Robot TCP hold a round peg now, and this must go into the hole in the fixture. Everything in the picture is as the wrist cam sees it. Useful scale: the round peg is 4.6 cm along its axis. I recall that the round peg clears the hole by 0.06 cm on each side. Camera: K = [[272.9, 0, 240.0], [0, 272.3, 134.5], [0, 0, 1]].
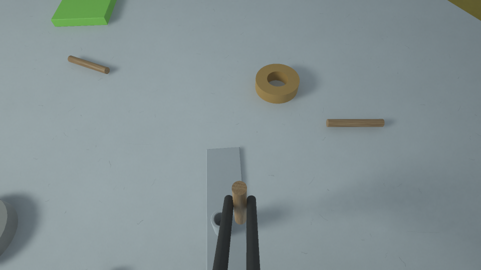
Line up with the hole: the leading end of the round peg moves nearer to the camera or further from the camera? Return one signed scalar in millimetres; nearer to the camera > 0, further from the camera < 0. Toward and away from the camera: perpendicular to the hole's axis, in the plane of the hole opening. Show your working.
Tip at (240, 218), hole at (220, 218)
Gap along the axis ≈ 6.8 mm
Pushed straight in, it lands at (240, 221)
Its miss has a component of 6.8 px nearer to the camera
Scale that way ≈ 1.64 px/mm
Offset = 6.8 / 1.64 = 4.1 mm
So: -4.1
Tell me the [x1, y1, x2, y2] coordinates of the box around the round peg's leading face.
[234, 212, 246, 224]
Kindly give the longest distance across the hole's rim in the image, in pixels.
14 px
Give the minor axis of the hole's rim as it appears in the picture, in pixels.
13 px
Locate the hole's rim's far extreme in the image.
(219, 212)
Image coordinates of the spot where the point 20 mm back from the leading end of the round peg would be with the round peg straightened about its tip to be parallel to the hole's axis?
(240, 207)
